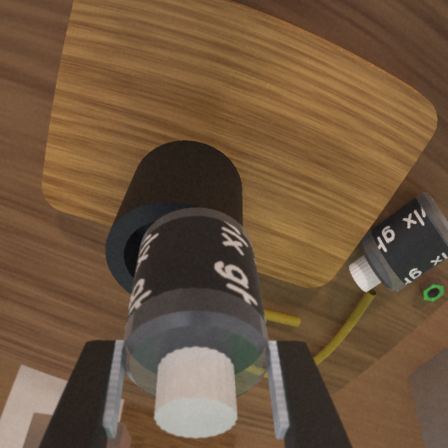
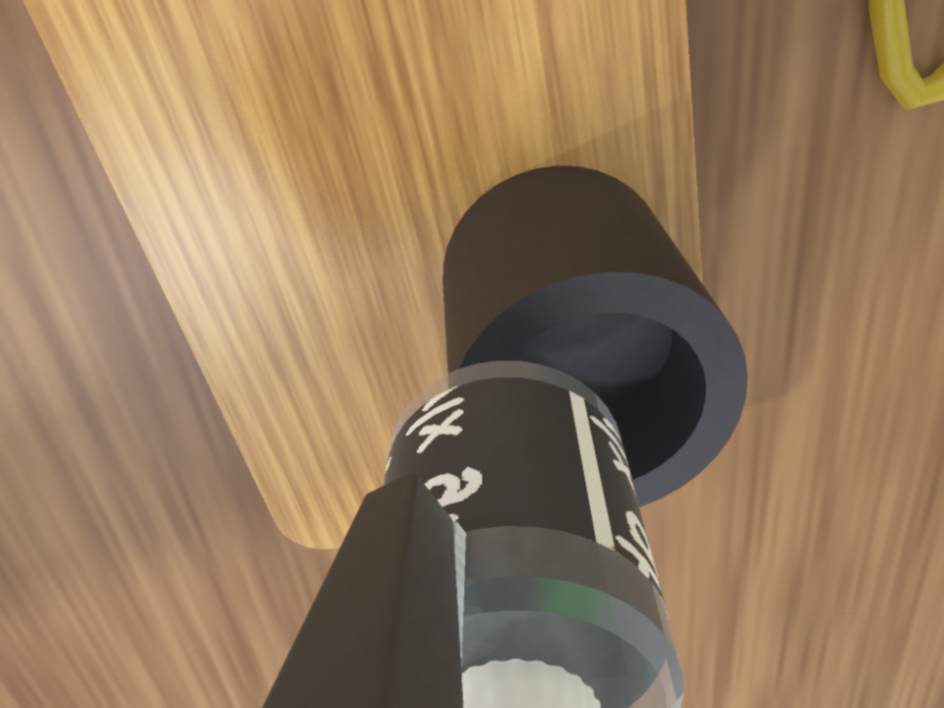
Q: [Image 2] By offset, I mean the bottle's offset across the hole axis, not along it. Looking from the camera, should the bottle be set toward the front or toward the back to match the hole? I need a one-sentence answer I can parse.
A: It should be set toward the back.

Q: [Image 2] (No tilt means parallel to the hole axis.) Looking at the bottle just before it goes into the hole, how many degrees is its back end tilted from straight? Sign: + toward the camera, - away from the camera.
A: +4°

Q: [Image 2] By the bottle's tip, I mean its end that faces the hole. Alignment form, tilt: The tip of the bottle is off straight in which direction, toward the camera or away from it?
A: The tip is off straight by 4° away from the camera.

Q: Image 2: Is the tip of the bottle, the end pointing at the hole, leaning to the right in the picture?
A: Yes

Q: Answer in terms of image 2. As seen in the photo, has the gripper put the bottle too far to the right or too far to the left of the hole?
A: It has put it too far to the left.
